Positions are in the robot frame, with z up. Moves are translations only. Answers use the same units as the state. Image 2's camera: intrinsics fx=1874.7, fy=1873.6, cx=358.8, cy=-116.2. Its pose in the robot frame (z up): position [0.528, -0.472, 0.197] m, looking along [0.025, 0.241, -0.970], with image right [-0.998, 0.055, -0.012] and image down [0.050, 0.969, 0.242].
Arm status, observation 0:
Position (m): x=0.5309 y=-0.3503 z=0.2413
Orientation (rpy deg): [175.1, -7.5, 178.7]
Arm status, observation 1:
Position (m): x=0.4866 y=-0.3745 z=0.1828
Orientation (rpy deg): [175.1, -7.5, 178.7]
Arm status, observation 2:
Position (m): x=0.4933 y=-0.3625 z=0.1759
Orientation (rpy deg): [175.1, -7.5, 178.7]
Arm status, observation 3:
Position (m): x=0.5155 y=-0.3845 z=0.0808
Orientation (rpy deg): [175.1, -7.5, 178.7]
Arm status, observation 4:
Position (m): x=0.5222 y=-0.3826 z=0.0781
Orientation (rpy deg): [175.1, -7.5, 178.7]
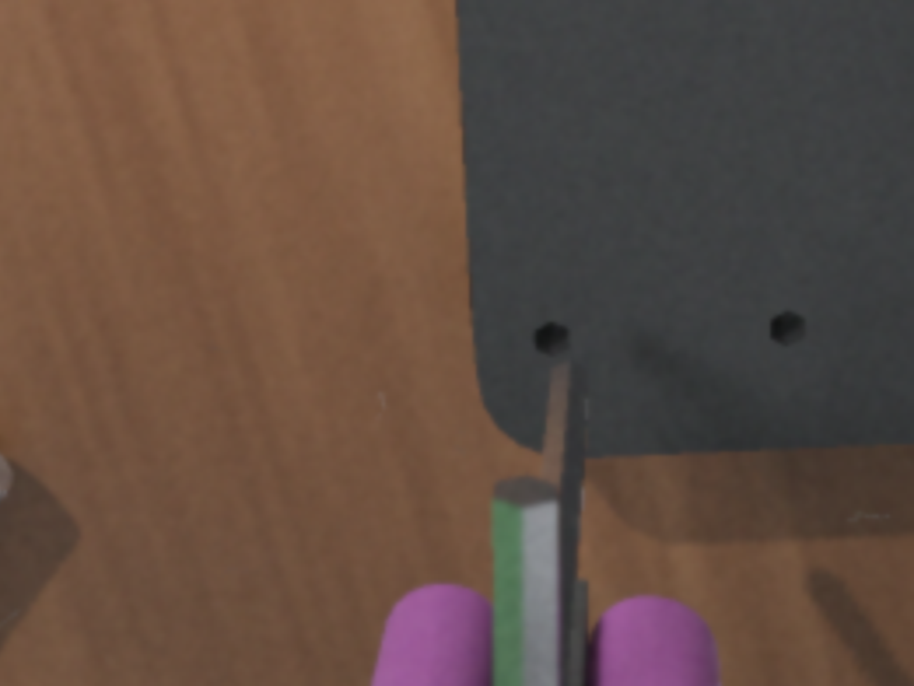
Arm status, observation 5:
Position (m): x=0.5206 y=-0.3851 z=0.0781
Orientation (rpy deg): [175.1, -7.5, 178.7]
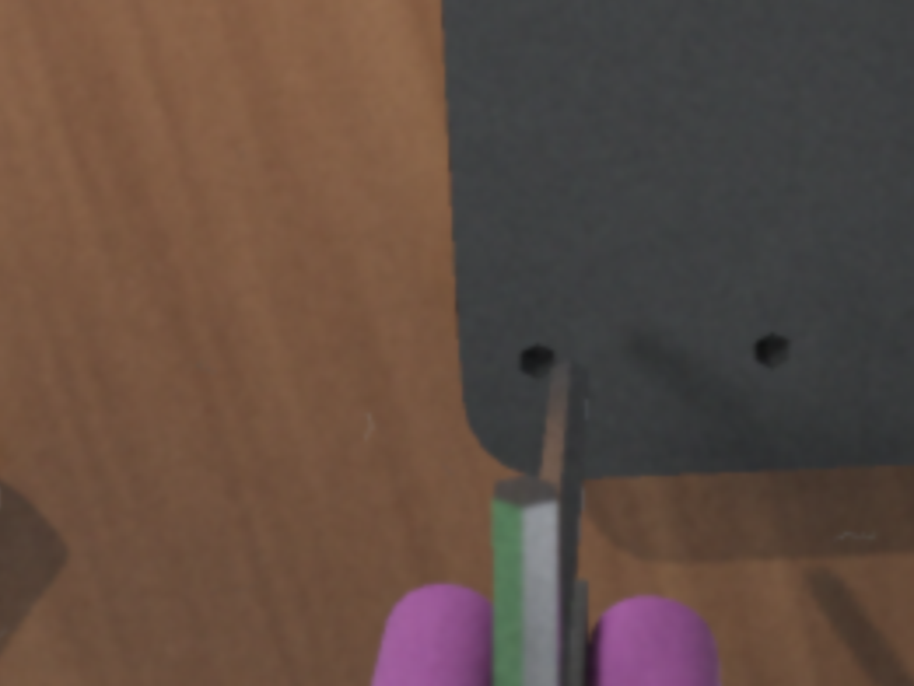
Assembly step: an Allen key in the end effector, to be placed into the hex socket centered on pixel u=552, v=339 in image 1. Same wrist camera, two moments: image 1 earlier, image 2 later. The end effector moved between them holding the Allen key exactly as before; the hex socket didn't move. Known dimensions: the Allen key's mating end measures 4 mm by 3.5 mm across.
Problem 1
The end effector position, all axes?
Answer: x=0.5206 y=-0.3851 z=0.0781
